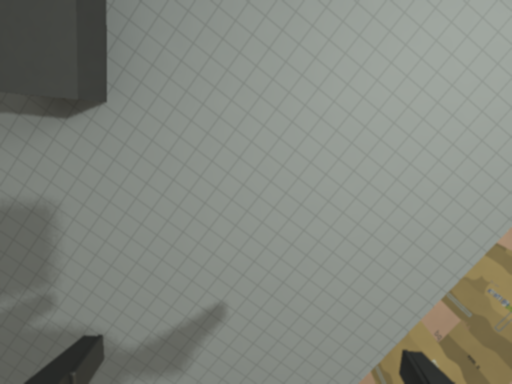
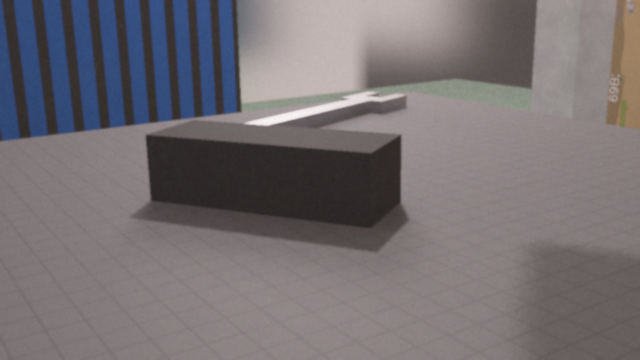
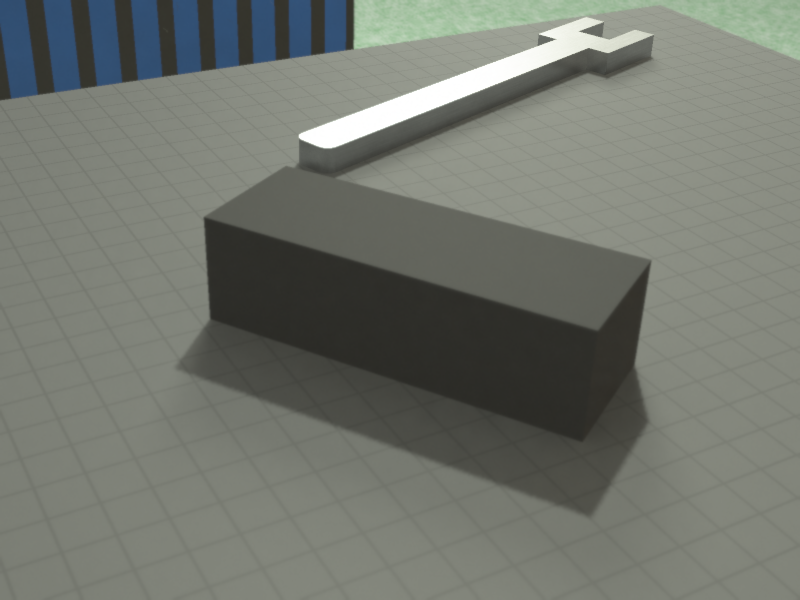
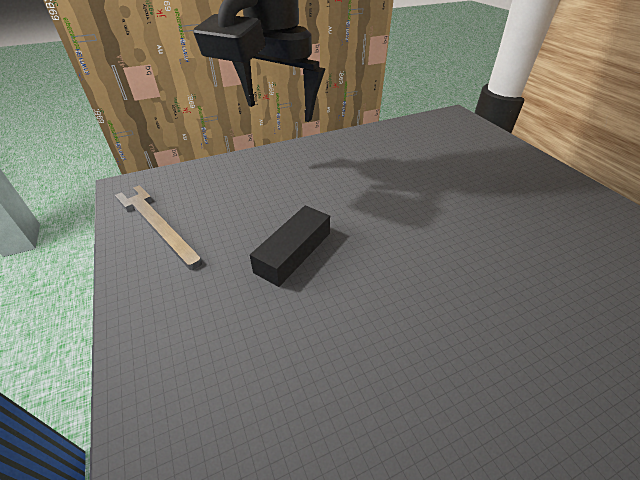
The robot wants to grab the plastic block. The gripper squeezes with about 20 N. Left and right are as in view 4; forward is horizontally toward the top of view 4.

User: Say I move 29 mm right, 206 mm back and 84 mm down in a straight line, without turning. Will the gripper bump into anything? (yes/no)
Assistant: yes
